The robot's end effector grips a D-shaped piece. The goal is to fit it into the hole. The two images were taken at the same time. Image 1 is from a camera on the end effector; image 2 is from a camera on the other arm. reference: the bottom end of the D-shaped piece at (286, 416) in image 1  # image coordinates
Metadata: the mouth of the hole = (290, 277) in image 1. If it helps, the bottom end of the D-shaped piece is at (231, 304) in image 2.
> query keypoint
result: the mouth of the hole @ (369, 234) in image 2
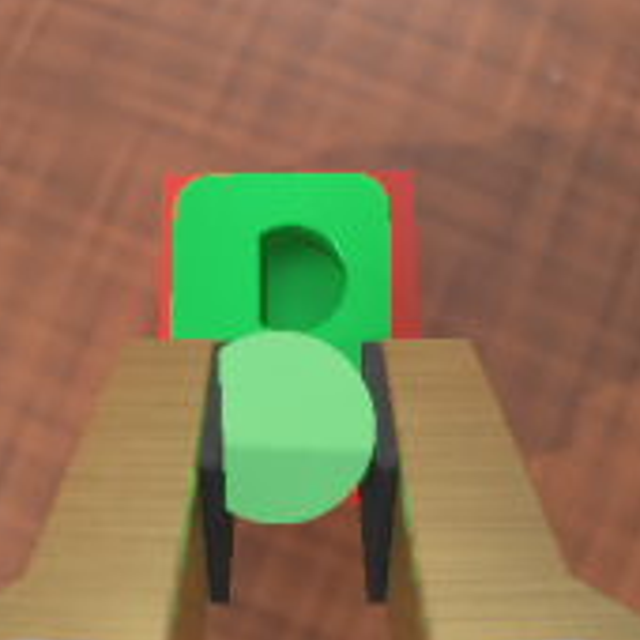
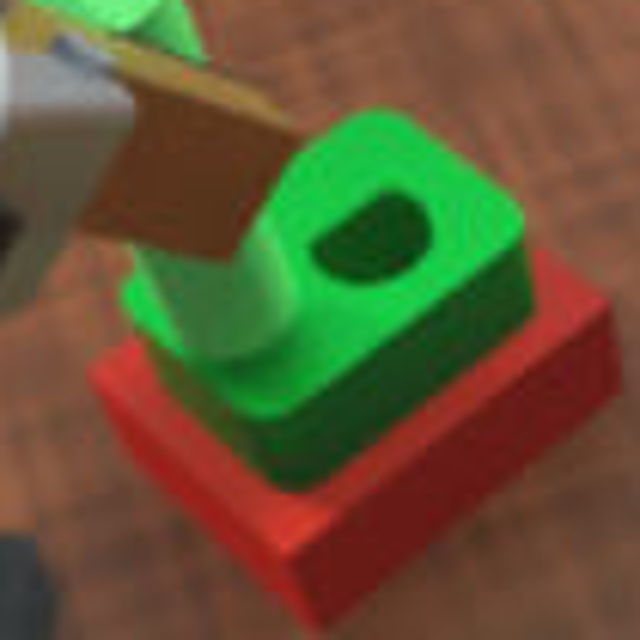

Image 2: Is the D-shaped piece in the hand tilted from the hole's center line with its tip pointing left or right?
Right
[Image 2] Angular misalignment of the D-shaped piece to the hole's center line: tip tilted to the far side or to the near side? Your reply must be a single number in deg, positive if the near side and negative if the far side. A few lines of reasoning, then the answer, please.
If it were straight, the D-shaped piece would be seen about 43° from end-on
It's seen about 39° from end-on
Its upper end leans 43 - 39 = 4° to the near side, so its tip points to the far side
So: -4
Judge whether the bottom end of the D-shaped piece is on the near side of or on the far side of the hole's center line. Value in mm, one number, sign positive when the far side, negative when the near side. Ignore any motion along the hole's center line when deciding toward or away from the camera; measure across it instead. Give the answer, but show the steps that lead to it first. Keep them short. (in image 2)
Tip at (231, 304), hole at (369, 234)
Gap along the axis ≈ 3.6 mm
Pushed straight in, it lands at (240, 326)
Its miss has a component of 50.6 px to the near side
Scale that way ≈ 6.93 px/mm
Offset = 50.6 / 6.93 = 7.3 mm
So: -7.3
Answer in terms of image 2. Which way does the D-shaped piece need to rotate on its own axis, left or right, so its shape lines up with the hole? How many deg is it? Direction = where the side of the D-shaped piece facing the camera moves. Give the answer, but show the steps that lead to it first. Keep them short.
Across its tip, its midline runs from (183, 346) to (279, 264)
Matched to the hole, that would run from (181, 344) to (281, 265)
So it's rolled about 2° right
So: 2° left
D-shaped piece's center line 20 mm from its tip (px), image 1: (283, 420)
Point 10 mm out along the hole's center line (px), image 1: (285, 261)
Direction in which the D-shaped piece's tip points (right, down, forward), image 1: [0.00, 0.01, 1.00]
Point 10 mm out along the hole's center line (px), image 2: (351, 169)
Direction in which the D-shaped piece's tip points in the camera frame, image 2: [0.08, 0.45, 0.89]
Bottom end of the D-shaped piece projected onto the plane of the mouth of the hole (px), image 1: (288, 417)
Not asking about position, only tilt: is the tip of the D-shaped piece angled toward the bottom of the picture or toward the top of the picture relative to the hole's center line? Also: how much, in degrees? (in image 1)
3° up
